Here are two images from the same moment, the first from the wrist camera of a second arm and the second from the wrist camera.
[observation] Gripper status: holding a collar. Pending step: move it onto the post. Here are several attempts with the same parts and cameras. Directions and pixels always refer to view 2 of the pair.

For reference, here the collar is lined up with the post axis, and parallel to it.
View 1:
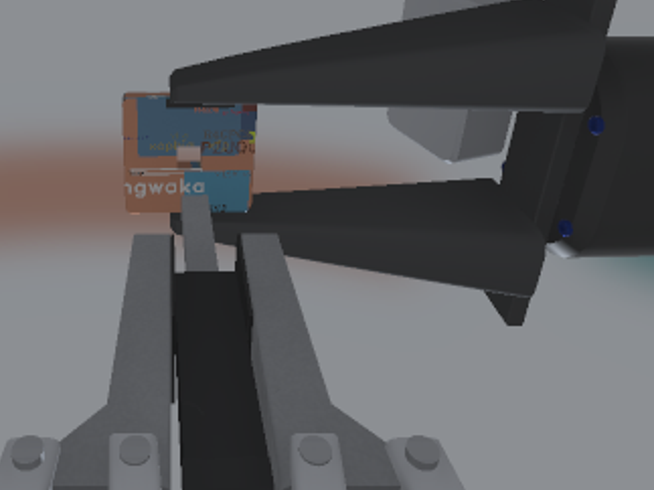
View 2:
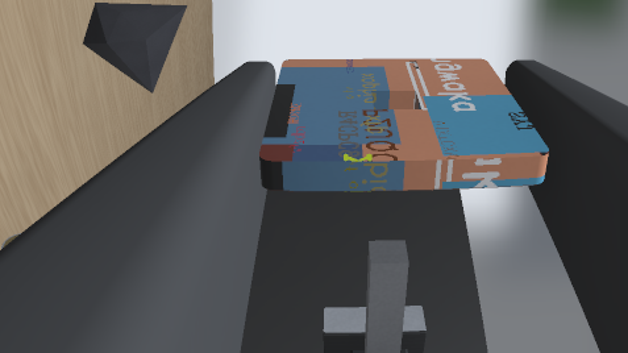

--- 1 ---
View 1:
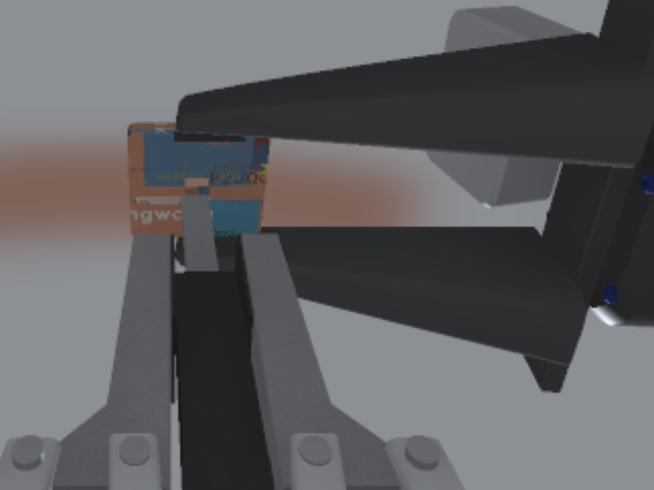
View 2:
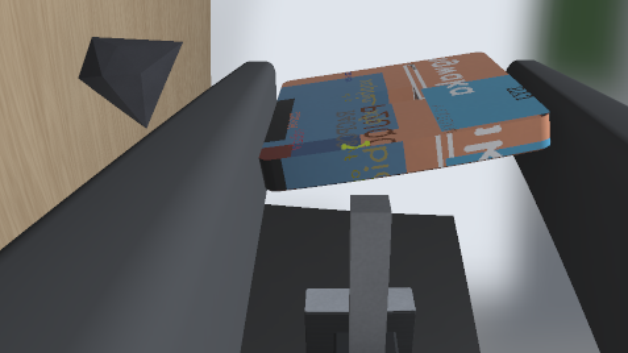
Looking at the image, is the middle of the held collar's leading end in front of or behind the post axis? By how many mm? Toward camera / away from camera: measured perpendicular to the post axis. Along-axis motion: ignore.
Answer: In front, 1.5 mm
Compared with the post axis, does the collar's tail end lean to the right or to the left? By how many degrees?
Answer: Left, 9°
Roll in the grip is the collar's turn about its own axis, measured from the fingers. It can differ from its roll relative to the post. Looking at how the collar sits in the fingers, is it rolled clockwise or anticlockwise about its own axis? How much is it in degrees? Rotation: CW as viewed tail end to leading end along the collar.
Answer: 0°
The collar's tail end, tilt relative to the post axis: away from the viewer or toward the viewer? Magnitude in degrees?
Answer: Toward, 1°
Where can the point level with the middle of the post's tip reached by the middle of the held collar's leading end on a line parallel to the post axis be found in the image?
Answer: (394, 208)
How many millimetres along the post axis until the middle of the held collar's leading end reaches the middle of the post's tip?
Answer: 15.4 mm

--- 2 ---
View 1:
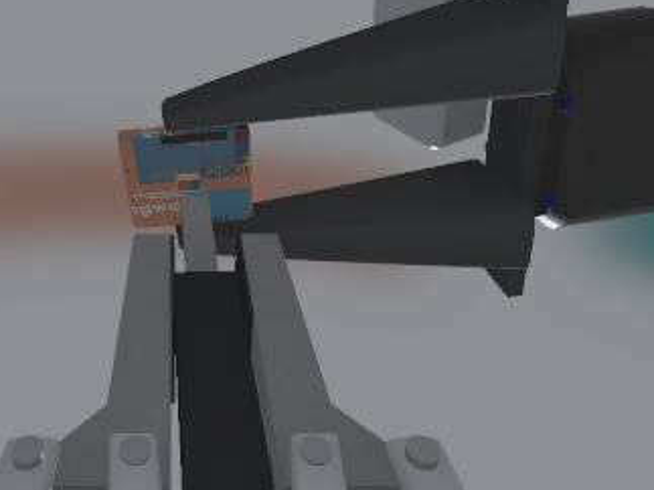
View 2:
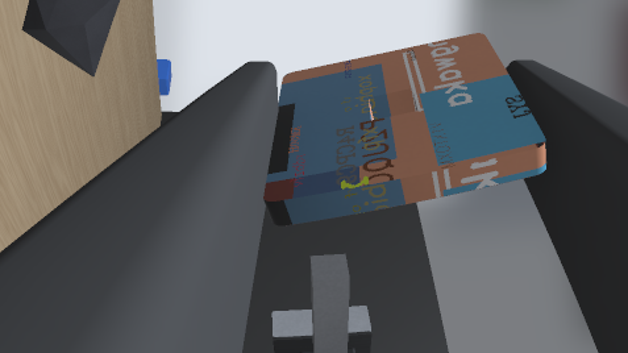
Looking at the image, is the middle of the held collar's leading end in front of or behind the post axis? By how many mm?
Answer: Behind, 1.7 mm
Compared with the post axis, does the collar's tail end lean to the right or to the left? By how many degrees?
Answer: Left, 13°
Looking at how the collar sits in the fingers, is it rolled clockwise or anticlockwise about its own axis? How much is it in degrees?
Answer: 0°
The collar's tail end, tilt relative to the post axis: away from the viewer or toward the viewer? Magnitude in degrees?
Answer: Toward, 2°
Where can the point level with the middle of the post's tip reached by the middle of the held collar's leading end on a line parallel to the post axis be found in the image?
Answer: (387, 262)
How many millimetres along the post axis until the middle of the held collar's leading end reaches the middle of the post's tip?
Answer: 30.3 mm

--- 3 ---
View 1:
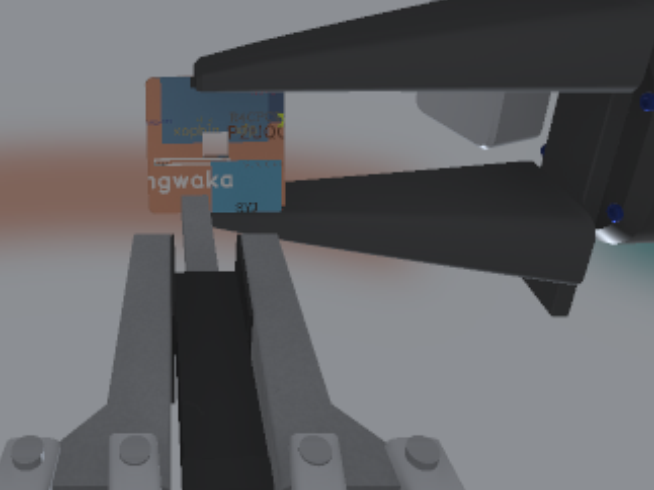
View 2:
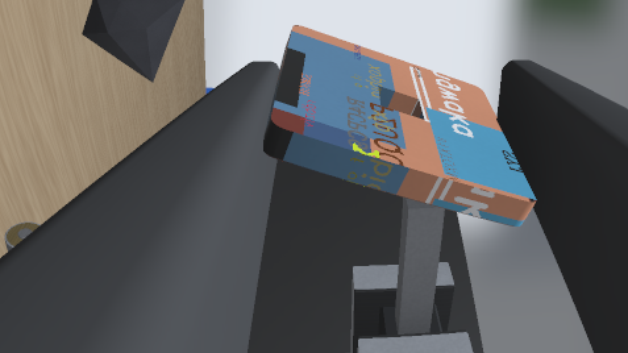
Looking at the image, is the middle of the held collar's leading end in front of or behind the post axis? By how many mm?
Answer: In front, 8.3 mm
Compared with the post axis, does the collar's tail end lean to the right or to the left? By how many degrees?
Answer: Right, 20°
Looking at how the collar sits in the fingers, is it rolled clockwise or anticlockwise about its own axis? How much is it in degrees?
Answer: 0°
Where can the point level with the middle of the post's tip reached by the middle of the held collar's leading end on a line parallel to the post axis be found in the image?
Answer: (385, 221)
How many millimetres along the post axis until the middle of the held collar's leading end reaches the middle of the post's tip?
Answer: 18.9 mm

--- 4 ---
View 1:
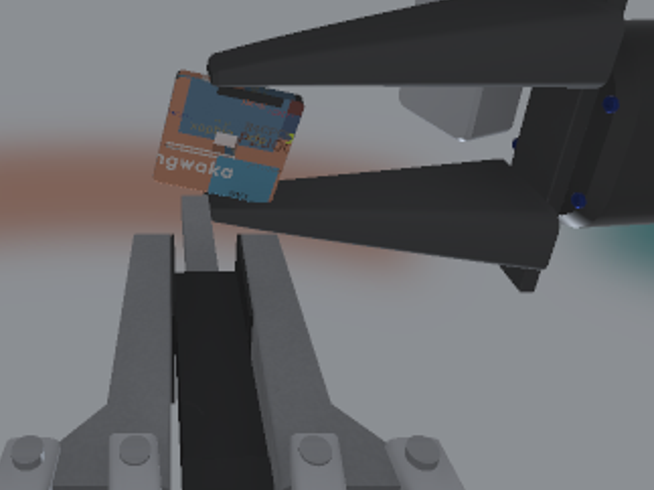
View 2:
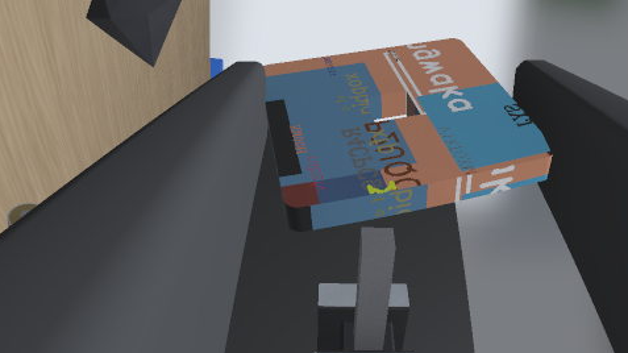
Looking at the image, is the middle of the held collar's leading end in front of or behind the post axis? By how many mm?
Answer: In front, 11.7 mm
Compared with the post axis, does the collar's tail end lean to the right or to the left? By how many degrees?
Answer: Left, 4°
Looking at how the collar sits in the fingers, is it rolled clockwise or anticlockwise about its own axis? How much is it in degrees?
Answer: Anticlockwise, 12°
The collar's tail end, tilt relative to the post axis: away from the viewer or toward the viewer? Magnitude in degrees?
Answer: Toward, 6°
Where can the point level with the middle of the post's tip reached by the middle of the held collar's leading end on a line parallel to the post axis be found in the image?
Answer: (378, 275)
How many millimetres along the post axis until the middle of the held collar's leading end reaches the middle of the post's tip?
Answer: 33.1 mm

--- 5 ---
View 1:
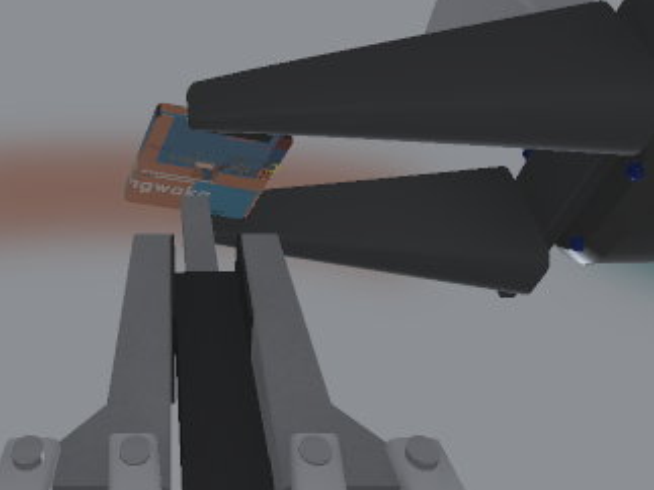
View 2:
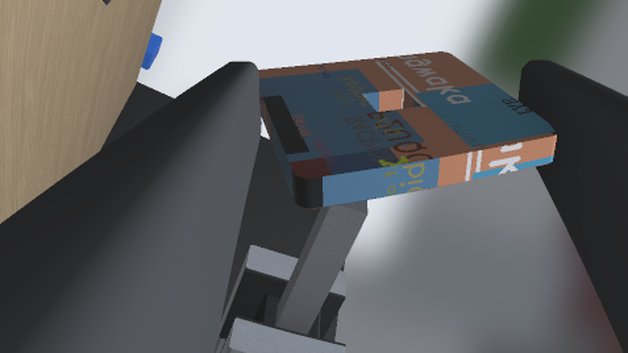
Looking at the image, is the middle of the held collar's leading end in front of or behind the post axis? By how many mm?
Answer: In front, 4.1 mm
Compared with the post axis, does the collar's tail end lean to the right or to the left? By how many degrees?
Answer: Left, 20°
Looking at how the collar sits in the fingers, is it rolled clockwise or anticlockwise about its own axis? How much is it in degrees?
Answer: Anticlockwise, 16°
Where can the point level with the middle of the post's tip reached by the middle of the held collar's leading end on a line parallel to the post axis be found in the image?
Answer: (351, 211)
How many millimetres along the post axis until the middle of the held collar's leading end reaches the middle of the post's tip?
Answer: 17.8 mm
